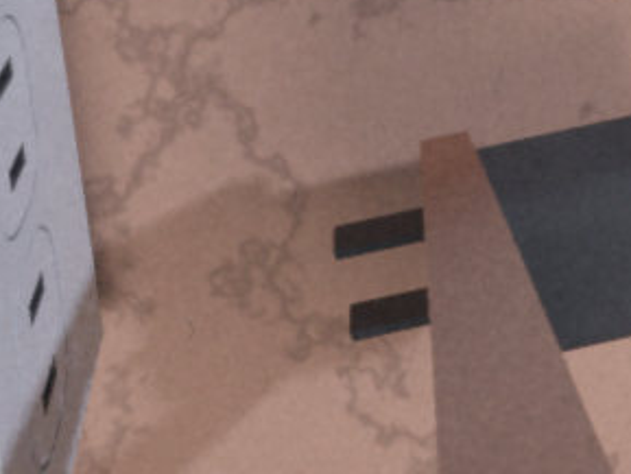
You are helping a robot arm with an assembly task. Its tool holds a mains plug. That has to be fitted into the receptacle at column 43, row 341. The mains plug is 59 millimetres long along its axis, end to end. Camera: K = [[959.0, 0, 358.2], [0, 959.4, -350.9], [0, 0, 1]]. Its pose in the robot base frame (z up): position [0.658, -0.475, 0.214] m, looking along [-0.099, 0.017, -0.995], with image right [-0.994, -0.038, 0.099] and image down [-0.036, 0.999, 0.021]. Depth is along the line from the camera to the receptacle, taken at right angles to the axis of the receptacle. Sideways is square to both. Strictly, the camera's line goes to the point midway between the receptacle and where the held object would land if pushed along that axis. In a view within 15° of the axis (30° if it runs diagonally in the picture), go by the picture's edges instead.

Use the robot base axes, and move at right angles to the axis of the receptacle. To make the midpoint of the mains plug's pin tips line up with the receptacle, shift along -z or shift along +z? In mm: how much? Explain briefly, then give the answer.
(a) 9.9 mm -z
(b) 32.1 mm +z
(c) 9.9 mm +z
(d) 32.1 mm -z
Move toward the bottom of the picture ≈ -0.1 mm, along [-0.14, 0.81, 0.57]
Move to the far side ≈ -12.1 mm, along [-0.10, 0.56, -0.82]
z: -0.1 × 0.57 + -12.1 × -0.82 = 9.9 mm
Answer: c
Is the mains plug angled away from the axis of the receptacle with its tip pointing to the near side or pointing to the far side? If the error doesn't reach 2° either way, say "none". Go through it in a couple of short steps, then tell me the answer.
If it were straight, the mains plug would be seen about 89° from end-on
It's seen about 84° from end-on
Its tail end leans 89 - 84 = 5° to the near side, so its tip points to the far side
Answer: far side
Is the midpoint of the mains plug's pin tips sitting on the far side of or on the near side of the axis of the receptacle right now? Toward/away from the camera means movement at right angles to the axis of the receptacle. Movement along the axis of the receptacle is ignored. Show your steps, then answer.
Tip at (341, 283), receptacle at (43, 341)
Gap along the axis ≈ 42.4 mm
Pushed straight in, it lands at (64, 338)
Its miss has a component of 21.9 px to the far side
Scale that way ≈ 1.81 px/mm
Offset = 21.9 / 1.81 = 12.1 mm
Answer: far side
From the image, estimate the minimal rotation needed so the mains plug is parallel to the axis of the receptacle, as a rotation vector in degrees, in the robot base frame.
[1, -4, -4]
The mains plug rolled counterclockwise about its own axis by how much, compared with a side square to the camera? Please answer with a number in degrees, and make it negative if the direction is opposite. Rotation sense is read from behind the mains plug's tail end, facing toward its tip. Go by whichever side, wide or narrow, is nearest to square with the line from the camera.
33
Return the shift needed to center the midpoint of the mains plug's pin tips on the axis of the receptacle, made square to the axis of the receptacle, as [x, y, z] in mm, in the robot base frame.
[1.2, -6.9, 9.9]
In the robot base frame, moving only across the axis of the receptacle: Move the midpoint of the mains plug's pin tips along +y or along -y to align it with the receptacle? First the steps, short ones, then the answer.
Move toward the bottom of the picture ≈ -0.1 mm, along [-0.14, 0.81, 0.57]
Move to the far side ≈ -12.1 mm, along [-0.10, 0.56, -0.82]
y: -0.1 × 0.81 + -12.1 × 0.56 = -6.9 mm
Answer: -y
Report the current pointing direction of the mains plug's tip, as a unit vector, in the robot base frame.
[0.97, 0.24, -0.07]
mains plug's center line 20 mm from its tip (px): (467, 255)
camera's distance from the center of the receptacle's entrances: 17.2 cm
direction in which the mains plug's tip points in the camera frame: [-0.98, 0.20, -0.02]
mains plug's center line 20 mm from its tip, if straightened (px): (467, 258)
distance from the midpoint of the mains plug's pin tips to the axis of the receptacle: 12.1 mm
